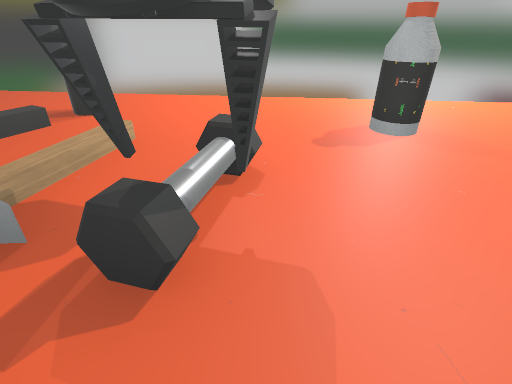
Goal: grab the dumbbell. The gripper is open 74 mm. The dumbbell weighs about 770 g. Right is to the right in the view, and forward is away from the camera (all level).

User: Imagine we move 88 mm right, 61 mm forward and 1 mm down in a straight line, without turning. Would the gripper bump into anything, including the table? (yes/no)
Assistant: yes
